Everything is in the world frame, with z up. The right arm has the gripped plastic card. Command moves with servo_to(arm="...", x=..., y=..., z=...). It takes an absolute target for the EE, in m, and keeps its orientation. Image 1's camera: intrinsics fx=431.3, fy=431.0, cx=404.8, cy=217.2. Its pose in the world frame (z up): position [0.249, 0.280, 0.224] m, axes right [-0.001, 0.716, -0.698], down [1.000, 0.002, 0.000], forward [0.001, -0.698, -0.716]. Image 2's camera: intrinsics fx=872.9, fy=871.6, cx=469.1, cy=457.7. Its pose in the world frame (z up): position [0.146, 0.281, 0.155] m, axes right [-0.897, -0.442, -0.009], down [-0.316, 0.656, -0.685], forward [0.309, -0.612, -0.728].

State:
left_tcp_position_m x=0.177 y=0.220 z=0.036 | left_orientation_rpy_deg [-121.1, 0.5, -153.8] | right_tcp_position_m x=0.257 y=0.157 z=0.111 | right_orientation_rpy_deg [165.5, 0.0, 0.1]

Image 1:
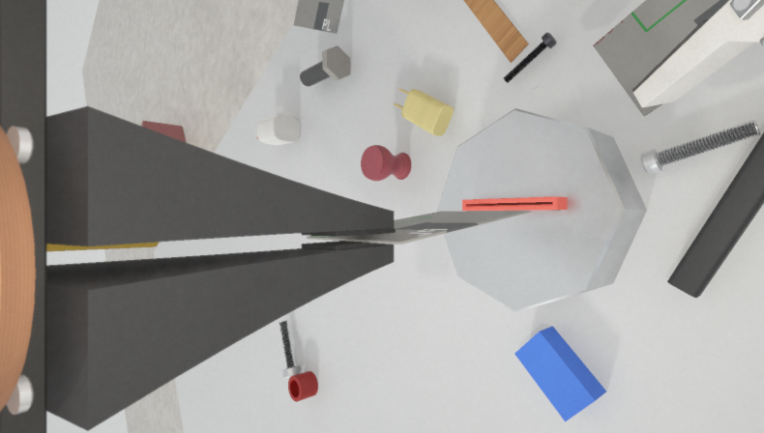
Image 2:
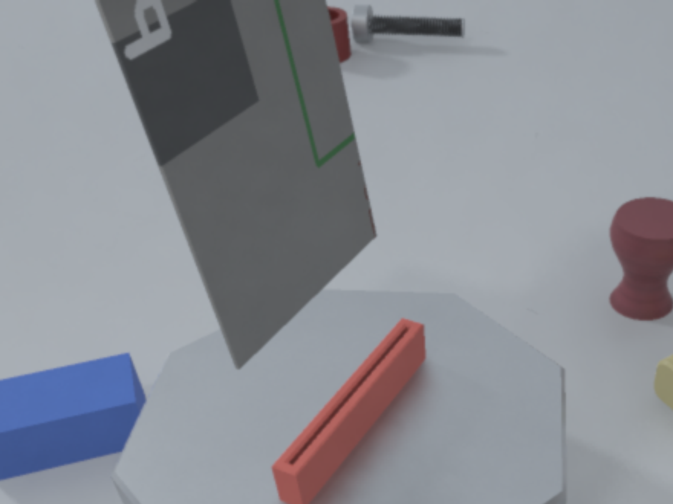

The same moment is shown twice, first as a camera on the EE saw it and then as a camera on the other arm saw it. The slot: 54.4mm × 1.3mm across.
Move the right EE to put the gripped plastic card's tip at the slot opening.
servo_to(arm="right", x=0.253, y=0.153, z=0.083)
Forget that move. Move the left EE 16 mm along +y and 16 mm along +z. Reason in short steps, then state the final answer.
Now at x=0.177 y=0.220 z=0.036
Move by x=0.000 y=0.016 z=0.016
x: 0.177 + 0.000 = 0.177
y: 0.220 + 0.016 = 0.236
z: 0.036 + 0.016 = 0.052
So: servo_to(arm="left", x=0.177, y=0.236, z=0.052)
